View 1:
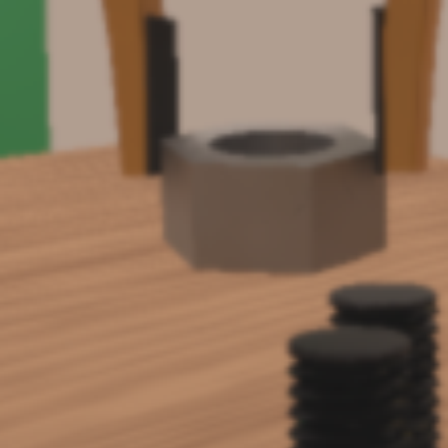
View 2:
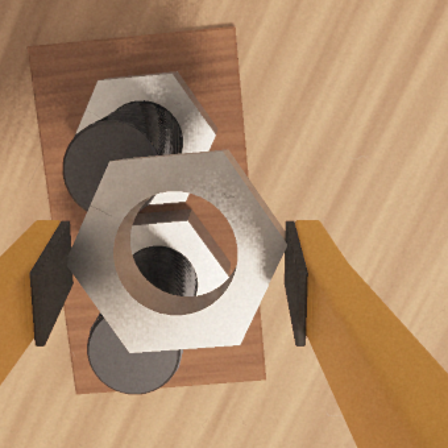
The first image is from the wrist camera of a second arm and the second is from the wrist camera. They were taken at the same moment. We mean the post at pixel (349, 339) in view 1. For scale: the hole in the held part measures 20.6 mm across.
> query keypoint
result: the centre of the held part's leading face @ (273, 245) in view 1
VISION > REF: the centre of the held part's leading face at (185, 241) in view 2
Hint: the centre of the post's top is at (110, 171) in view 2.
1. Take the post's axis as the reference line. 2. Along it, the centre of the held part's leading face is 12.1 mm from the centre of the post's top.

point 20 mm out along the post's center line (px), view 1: (347, 209)
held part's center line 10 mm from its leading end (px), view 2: (180, 248)
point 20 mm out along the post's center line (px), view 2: (93, 187)
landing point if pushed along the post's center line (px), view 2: (190, 227)
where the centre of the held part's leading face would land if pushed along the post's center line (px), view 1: (274, 319)
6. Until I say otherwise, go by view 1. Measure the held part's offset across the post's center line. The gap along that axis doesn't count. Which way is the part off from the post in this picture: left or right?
left
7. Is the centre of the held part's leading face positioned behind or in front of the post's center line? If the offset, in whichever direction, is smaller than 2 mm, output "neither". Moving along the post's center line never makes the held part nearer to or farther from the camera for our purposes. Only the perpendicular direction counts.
behind
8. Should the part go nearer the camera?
Yes
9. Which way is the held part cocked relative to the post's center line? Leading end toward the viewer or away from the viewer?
away
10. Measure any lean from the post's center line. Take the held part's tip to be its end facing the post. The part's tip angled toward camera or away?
away
